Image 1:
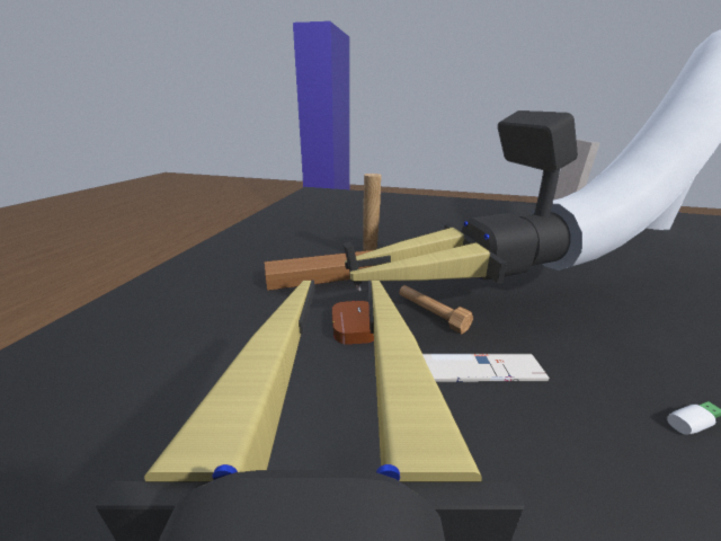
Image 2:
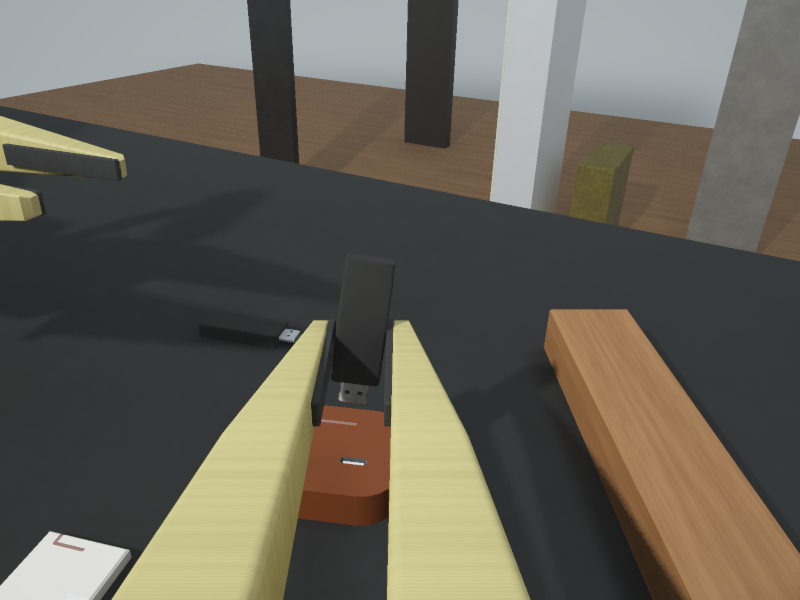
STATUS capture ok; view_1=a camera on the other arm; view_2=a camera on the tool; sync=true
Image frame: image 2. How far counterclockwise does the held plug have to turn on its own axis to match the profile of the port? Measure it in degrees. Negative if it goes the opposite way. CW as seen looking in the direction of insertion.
-8
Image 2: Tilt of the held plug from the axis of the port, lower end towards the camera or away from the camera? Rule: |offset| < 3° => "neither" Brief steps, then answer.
If it were straight, the held plug would be seen about 52° from end-on
It's seen about 64° from end-on
Its tail end leans 64 - 52 = 12° away from the camera, so its lower end points towards the camera
Final answer: towards
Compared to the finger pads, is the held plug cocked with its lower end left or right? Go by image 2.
left
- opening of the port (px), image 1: (359, 309)
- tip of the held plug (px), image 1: (358, 288)
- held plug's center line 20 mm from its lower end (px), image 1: (353, 269)
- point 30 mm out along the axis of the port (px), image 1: (359, 281)
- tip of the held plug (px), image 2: (352, 401)
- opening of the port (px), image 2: (353, 461)
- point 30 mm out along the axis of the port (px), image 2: (351, 382)
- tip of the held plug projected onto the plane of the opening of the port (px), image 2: (353, 459)
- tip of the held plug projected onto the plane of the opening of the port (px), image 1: (358, 309)
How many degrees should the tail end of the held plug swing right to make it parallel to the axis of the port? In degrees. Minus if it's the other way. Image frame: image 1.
13
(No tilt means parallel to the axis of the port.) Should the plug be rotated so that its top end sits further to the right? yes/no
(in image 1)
yes
